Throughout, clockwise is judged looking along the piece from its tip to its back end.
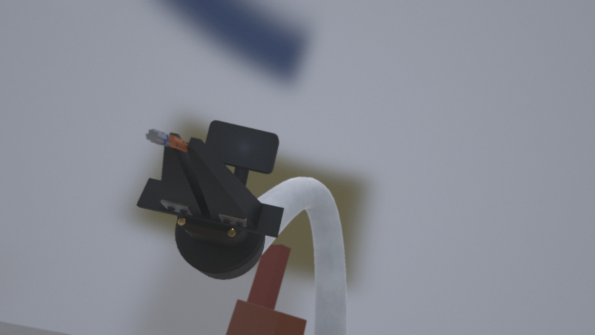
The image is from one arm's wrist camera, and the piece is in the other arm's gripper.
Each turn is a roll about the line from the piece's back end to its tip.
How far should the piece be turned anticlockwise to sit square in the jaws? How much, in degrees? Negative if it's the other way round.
-24
